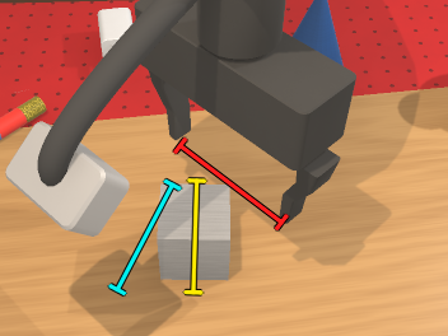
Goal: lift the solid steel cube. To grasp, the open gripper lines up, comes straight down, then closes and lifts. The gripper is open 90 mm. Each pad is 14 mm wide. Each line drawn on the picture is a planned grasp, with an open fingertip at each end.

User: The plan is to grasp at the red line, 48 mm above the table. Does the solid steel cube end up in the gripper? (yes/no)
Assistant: no
